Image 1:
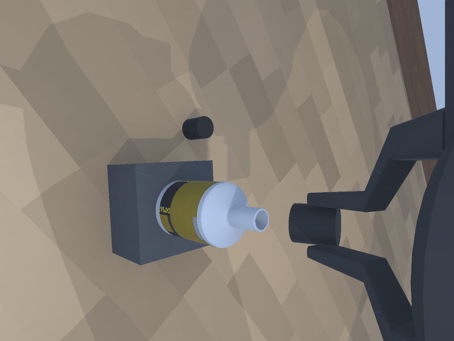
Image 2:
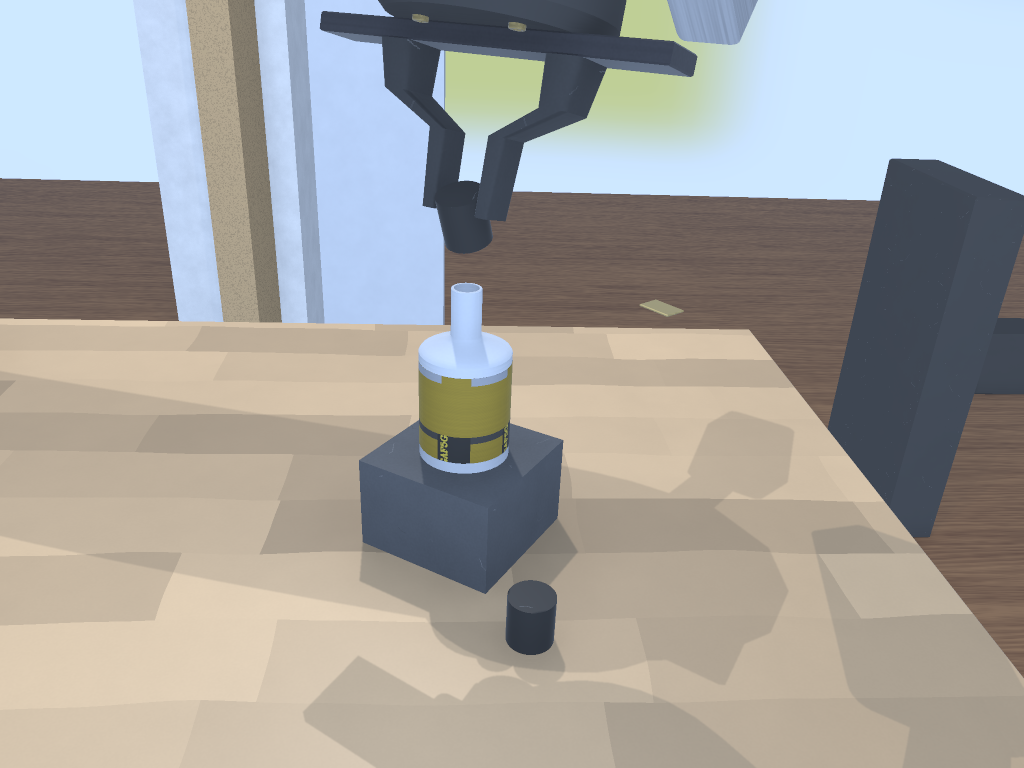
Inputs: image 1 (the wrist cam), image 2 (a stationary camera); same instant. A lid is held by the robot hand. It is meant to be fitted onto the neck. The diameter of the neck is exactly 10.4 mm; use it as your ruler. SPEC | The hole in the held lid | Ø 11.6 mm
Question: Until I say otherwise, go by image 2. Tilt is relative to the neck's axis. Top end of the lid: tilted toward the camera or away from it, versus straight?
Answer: Toward
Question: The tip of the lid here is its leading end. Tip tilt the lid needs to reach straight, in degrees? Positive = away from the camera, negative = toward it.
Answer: -16°
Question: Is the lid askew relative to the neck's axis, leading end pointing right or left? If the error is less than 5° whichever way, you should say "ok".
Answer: right
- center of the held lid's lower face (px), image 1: (293, 222)
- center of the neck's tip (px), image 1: (261, 220)
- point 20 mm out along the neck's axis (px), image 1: (301, 225)
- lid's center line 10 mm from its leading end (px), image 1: (319, 224)
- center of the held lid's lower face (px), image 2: (469, 240)
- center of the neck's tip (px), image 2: (466, 287)
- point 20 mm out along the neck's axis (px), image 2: (467, 228)
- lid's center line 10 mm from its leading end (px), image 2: (463, 213)
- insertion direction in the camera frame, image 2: [-0.04, 0.90, 0.44]
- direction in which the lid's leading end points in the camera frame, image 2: [0.14, 0.73, 0.67]
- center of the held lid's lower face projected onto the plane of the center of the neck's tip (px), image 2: (468, 288)
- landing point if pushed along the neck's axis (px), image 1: (262, 218)
